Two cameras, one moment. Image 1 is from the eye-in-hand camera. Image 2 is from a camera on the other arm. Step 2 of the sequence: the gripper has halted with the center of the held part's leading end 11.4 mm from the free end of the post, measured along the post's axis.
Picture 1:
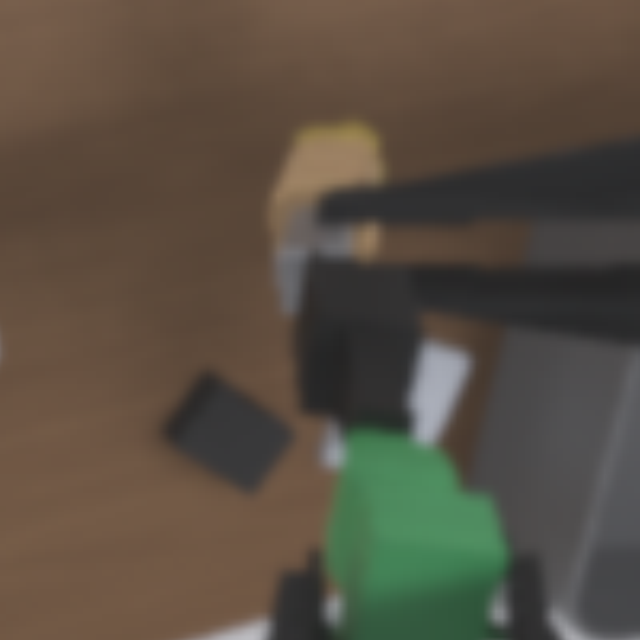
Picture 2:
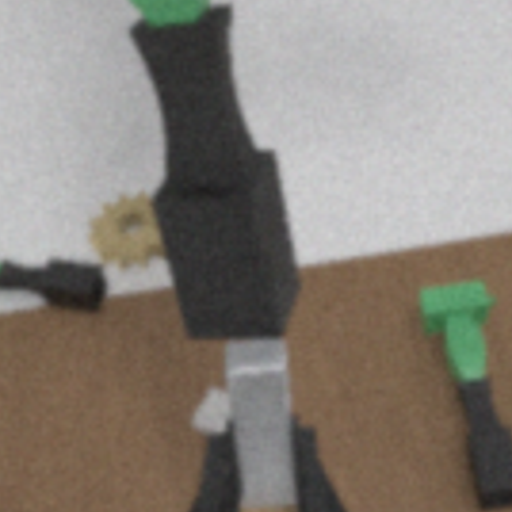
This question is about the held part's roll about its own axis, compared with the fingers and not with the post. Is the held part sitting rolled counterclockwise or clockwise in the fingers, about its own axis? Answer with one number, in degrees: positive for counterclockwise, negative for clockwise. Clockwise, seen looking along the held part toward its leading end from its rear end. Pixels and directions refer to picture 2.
-17
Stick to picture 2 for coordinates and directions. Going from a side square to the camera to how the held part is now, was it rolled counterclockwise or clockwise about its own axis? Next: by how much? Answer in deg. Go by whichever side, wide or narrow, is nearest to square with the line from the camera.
Clockwise, 22 deg
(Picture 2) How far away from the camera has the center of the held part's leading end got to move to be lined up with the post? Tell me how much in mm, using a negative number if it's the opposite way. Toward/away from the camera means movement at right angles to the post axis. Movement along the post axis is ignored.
7
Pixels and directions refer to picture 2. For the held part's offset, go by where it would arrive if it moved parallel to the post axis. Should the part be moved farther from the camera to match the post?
Yes
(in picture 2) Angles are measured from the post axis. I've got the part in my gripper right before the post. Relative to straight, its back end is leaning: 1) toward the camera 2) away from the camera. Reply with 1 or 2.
1
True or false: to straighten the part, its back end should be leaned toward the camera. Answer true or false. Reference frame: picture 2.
false
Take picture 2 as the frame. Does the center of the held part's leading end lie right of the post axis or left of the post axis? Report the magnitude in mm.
Left, 1 mm
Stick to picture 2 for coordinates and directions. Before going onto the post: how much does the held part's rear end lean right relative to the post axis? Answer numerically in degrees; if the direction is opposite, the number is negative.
-6
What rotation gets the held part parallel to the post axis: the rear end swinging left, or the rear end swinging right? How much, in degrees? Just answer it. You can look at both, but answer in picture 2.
Right, 6 deg
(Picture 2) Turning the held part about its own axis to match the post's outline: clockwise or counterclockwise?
Counterclockwise
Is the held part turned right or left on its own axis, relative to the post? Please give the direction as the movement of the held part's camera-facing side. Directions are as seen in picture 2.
Left
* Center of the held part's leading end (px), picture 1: (348,303)
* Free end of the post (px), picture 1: (310,281)
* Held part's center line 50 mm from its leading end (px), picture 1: (378,458)
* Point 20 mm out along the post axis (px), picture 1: (301,320)
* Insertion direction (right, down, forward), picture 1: [-0.09, -0.24, 0.97]
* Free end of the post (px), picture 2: (255,353)
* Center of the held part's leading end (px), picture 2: (245,312)
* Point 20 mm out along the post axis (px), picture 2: (244,246)
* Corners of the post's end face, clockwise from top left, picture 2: (228,342), (279,338), (282,364), (229,368)
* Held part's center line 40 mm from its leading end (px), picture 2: (193,78)
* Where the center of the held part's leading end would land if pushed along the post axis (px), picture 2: (251,373)
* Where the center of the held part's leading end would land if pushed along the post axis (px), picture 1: (352,282)
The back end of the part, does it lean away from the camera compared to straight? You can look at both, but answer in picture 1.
Yes
